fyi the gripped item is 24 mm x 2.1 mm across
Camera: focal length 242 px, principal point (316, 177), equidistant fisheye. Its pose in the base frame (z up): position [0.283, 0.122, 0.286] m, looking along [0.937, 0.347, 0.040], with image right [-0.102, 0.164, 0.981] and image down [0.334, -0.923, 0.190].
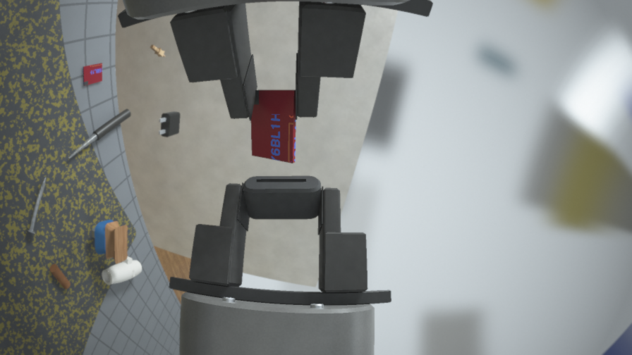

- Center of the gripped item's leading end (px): (272, 158)
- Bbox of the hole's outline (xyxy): [255, 178, 306, 182]
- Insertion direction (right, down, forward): [-0.03, 0.84, 0.55]
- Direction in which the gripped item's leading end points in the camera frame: [-0.04, 0.94, 0.35]
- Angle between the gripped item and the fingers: 39 degrees
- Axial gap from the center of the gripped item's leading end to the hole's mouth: 0.0114 m
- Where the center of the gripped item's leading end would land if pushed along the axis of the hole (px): (273, 179)
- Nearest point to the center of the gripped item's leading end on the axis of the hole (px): (279, 160)
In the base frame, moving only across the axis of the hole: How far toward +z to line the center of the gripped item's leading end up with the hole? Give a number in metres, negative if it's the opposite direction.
+0.0038
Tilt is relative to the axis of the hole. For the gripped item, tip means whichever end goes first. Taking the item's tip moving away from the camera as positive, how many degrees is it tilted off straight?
-12°
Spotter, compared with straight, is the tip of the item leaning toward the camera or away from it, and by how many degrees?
Toward the camera, 12°
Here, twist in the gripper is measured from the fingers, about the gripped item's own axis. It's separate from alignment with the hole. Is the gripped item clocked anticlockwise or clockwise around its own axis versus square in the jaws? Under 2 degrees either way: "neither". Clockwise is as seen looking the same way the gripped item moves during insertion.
Clockwise
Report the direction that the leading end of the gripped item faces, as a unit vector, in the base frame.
[0.64, -0.75, 0.15]
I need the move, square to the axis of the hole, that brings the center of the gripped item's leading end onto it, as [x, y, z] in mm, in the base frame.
[-0.9, -0.2, 3.8]
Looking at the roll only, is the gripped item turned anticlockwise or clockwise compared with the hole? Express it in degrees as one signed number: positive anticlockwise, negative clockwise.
-32
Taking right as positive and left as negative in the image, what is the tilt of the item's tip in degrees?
-2°
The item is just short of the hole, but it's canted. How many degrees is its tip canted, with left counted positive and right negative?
+2°
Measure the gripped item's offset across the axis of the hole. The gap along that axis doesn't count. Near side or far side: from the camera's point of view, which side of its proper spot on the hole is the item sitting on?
Far side
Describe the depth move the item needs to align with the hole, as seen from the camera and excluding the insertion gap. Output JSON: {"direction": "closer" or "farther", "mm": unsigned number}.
{"direction": "closer", "mm": 1.6}
